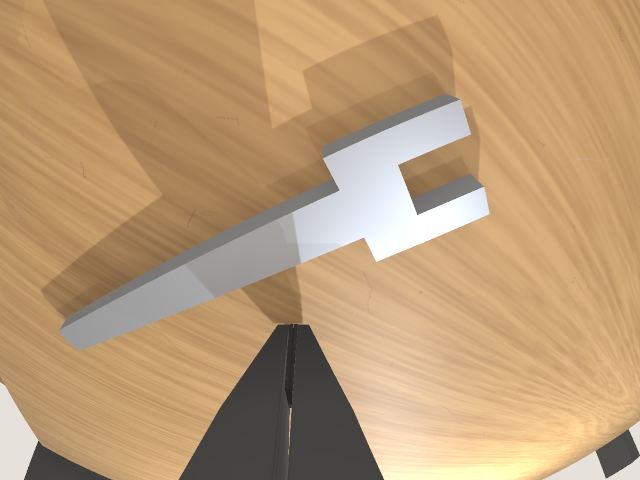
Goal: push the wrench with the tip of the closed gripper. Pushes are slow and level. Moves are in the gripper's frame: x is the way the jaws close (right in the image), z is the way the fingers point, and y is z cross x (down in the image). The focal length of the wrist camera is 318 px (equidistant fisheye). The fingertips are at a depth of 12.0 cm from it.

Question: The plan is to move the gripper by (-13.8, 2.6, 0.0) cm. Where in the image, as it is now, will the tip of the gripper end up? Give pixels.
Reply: (63, 345)

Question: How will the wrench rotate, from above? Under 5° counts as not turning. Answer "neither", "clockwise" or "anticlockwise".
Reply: neither

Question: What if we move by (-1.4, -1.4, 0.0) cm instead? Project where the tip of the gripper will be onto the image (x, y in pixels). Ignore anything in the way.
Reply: (254, 311)

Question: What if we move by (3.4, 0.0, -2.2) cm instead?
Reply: (390, 380)

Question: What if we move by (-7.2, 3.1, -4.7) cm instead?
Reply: (130, 449)

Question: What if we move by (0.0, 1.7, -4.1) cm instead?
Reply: (294, 450)

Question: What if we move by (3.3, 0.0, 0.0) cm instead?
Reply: (379, 333)
